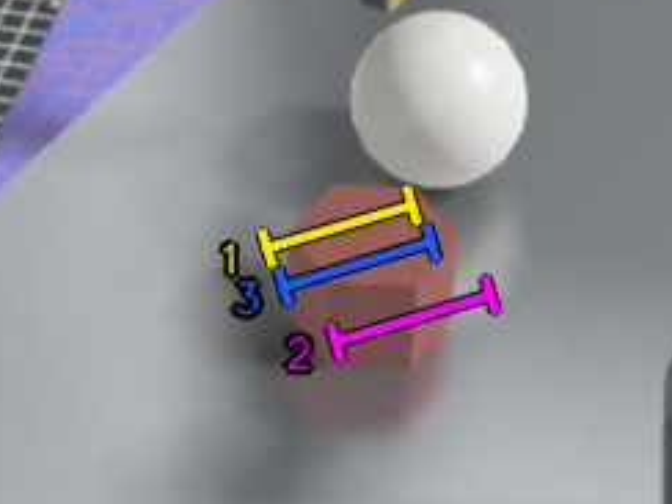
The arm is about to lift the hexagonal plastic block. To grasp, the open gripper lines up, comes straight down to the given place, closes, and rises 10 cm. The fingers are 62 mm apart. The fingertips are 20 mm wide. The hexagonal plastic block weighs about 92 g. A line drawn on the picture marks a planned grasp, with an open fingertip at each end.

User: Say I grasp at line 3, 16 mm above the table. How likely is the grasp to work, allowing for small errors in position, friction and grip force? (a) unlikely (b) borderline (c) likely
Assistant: c
